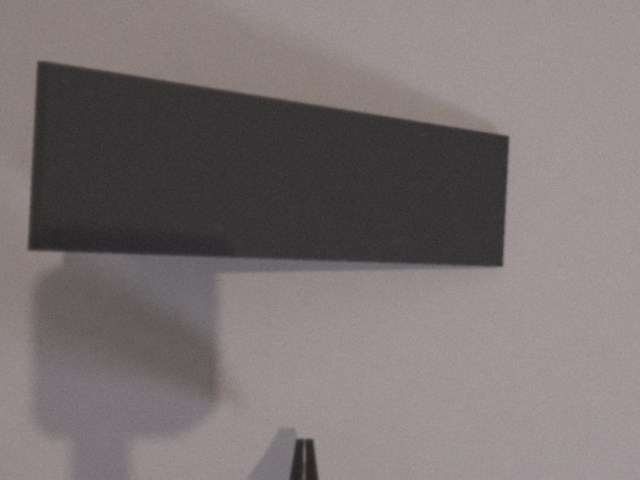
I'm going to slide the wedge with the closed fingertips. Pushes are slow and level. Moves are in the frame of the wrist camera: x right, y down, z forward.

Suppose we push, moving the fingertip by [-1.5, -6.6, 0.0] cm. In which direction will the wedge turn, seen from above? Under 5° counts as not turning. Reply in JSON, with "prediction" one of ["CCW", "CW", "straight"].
{"prediction": "straight"}

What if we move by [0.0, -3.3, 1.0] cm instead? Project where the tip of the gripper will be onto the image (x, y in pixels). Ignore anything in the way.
[305, 317]

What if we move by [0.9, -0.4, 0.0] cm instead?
[340, 437]

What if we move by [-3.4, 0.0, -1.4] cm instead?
[153, 478]

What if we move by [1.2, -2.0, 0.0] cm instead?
[352, 374]
